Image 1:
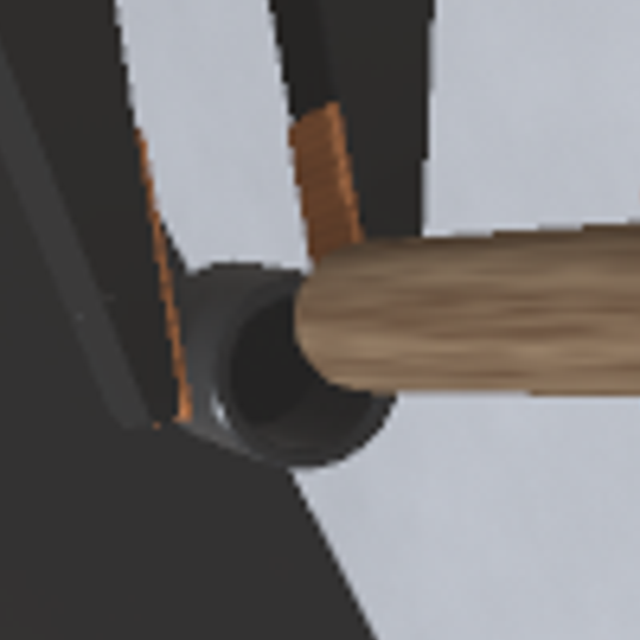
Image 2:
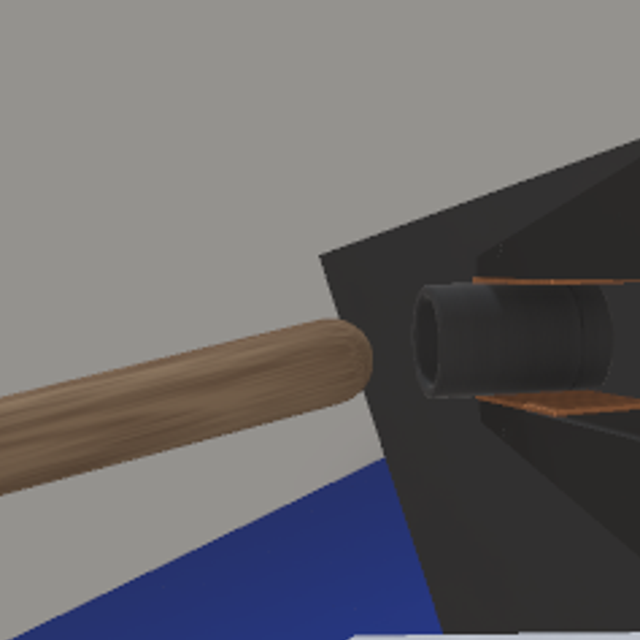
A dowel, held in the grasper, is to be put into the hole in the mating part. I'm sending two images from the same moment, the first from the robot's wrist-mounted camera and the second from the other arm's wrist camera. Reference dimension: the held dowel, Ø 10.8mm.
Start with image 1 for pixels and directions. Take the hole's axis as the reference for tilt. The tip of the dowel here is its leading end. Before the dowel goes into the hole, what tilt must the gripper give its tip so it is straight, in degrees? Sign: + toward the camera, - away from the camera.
-10°
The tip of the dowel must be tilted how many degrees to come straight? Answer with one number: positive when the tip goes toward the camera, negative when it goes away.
-10°
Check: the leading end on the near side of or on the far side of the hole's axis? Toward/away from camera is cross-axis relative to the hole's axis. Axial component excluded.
near side
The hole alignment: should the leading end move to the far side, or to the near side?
far side
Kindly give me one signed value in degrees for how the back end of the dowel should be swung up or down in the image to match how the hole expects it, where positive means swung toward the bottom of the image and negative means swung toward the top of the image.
+6°
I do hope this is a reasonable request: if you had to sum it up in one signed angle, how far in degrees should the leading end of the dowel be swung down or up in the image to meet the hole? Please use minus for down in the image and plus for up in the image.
+6°
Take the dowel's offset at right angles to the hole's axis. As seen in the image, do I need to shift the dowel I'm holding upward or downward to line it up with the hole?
downward
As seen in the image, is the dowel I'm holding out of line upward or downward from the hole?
upward
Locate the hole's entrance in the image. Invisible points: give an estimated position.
(307, 371)
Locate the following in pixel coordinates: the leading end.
(337, 317)
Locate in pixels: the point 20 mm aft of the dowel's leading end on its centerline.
(472, 313)
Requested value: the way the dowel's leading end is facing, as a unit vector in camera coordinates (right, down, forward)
[-0.58, 0.05, 0.81]
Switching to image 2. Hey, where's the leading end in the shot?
(370, 351)
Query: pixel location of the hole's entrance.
(425, 341)
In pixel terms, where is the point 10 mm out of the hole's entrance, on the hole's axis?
(351, 345)
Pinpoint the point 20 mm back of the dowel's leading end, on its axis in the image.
(212, 391)
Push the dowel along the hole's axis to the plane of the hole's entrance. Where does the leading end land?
(435, 348)
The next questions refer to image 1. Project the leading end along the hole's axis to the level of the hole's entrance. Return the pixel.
(306, 310)
